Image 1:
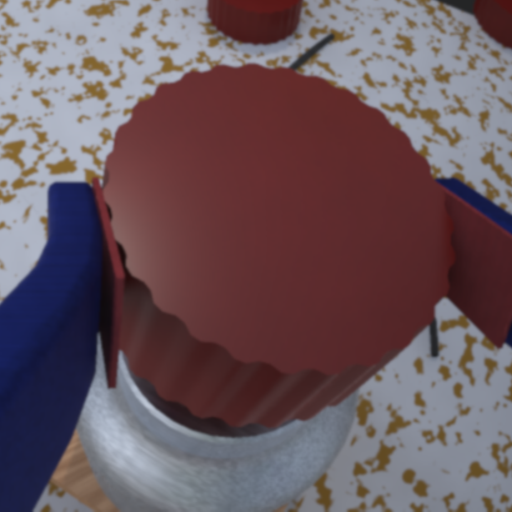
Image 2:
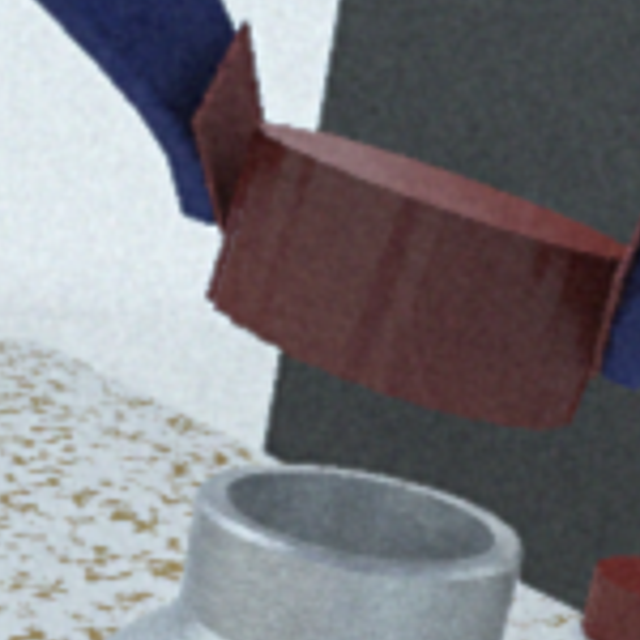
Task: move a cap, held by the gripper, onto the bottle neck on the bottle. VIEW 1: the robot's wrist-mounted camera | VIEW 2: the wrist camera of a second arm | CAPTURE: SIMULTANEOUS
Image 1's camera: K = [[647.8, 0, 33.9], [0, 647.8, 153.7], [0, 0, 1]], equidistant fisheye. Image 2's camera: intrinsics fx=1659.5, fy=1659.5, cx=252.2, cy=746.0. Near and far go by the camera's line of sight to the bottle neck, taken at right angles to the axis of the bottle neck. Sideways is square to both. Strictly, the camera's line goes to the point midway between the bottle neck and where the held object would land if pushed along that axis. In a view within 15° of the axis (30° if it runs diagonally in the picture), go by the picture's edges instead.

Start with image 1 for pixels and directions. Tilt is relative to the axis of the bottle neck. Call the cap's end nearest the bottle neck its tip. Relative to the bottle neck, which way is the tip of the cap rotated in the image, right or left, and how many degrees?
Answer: Left, 6.7 degrees
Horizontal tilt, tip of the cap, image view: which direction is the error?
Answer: Left
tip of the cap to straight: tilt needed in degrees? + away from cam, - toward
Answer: +5.1°
